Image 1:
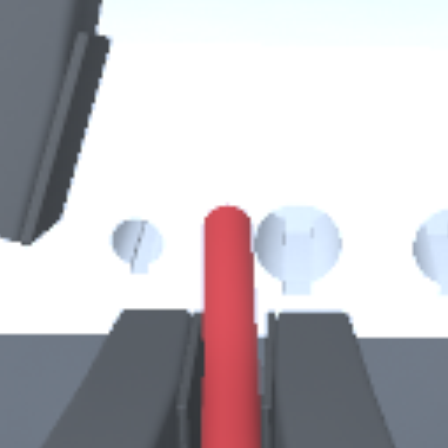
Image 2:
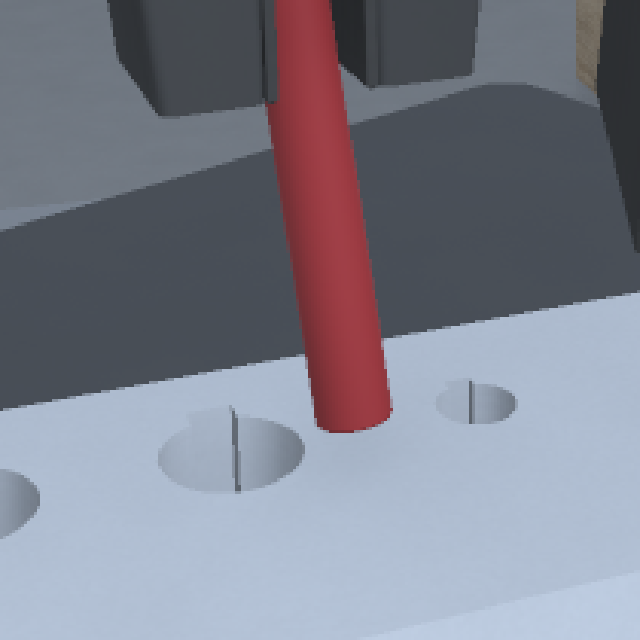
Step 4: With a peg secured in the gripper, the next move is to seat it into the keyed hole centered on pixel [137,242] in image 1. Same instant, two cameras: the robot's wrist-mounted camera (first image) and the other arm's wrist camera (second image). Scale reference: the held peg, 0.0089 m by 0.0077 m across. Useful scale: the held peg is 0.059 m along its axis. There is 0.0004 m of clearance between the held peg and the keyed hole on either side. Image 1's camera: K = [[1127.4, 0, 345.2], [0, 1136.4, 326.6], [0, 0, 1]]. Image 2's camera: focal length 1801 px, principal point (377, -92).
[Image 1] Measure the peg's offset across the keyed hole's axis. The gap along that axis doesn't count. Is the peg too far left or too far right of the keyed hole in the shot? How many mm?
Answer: Right, 13.3 mm
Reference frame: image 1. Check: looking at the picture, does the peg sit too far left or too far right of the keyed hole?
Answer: Too far right
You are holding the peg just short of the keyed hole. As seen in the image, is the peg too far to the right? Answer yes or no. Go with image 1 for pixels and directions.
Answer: Yes
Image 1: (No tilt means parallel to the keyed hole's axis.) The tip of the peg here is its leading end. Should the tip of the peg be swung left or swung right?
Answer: It should be swung right.
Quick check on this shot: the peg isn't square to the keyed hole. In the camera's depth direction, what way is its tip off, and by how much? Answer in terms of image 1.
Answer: Toward the camera, 10°
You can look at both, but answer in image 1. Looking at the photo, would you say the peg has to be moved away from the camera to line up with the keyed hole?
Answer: Yes
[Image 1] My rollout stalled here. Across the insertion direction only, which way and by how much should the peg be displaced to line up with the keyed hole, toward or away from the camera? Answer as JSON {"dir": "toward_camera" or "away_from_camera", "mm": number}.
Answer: {"dir": "away_from_camera", "mm": 8.8}
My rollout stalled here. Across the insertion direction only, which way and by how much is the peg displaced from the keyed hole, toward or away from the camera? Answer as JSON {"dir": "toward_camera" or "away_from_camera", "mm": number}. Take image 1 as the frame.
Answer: {"dir": "toward_camera", "mm": 8.8}
